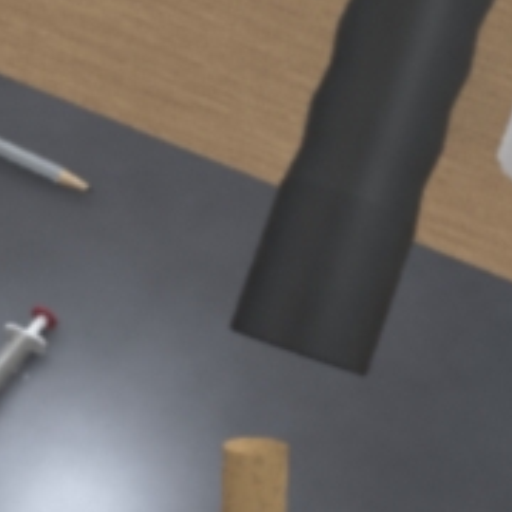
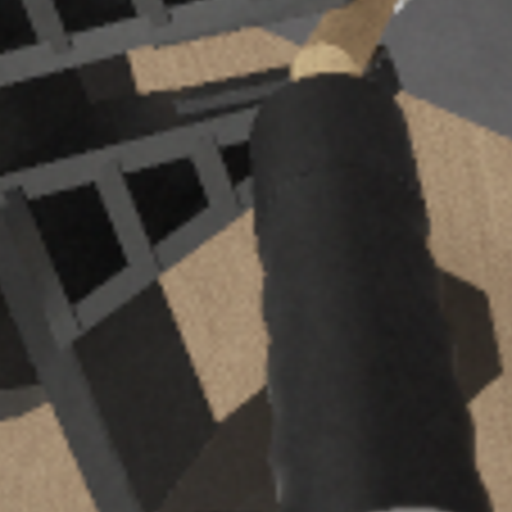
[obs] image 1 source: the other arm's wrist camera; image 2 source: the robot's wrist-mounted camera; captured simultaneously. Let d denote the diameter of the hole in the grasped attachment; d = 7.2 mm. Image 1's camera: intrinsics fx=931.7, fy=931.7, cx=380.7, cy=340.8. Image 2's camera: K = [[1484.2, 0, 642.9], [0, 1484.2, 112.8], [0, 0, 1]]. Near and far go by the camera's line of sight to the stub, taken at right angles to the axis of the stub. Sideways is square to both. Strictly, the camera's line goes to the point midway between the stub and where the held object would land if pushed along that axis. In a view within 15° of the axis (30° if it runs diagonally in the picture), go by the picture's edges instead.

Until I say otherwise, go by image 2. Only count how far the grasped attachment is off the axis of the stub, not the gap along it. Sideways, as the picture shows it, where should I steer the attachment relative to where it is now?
Further left
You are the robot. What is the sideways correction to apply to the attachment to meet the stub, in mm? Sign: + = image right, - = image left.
-3 mm
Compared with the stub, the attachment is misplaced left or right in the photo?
Right
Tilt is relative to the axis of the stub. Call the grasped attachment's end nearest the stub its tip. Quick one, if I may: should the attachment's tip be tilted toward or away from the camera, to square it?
Away
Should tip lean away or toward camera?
away
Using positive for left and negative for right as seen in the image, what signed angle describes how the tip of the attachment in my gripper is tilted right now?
18°
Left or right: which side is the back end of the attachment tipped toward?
Right
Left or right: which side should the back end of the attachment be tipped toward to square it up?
Left
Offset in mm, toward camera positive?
-2 mm
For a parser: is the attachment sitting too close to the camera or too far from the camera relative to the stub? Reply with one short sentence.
It is too far from the camera.
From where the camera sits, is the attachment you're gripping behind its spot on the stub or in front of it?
Behind
